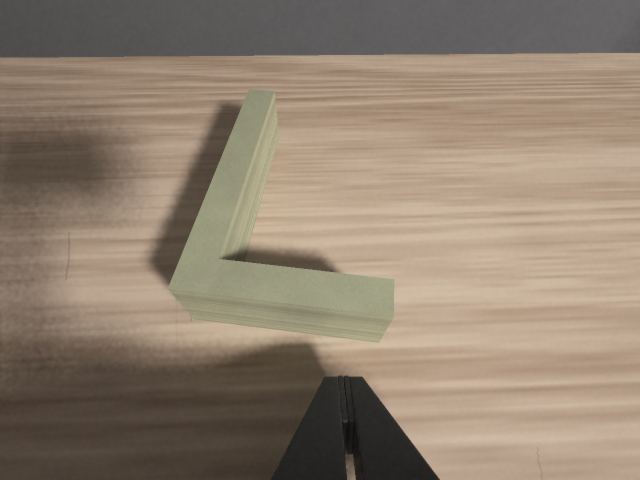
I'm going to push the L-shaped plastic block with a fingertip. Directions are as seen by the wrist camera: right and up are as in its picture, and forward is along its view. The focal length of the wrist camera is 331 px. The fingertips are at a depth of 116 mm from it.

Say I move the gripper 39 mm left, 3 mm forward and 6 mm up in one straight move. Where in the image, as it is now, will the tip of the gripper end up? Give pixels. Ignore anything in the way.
(232, 370)

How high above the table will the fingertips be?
16 mm

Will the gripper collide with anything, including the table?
No.
